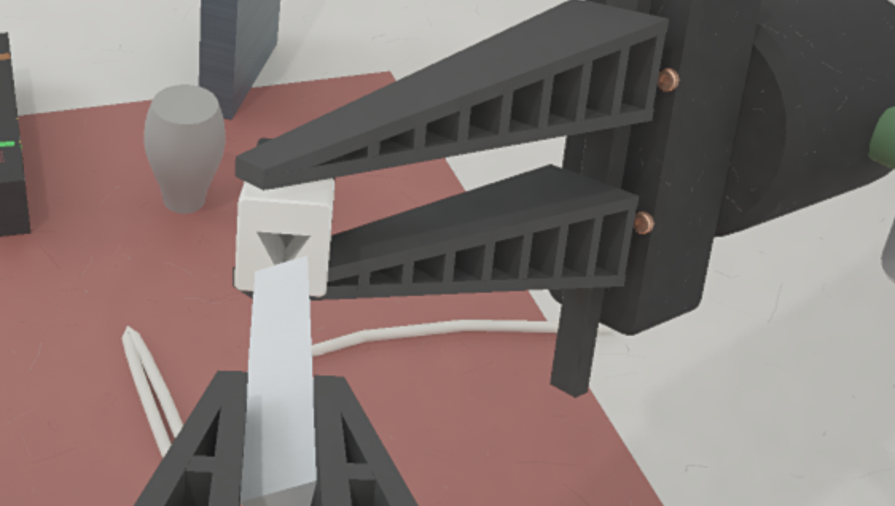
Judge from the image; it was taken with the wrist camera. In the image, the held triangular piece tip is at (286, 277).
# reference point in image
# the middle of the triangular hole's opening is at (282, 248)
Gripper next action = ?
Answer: Swing the held triangular piece's rear end 3.7° left, pivoting on its tip. Twist it 21.8° clockwise, as seen from its rear end. Shift the held triangular piece 1.5 mm left. Then guide it straight in.
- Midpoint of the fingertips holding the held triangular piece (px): (279, 403)
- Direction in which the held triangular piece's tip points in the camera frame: [-0.01, -0.34, 0.94]
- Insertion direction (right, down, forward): [0.06, -0.35, 0.94]
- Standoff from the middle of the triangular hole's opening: 11.2 mm
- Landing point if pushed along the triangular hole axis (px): (290, 250)
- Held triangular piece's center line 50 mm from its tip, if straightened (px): (257, 449)
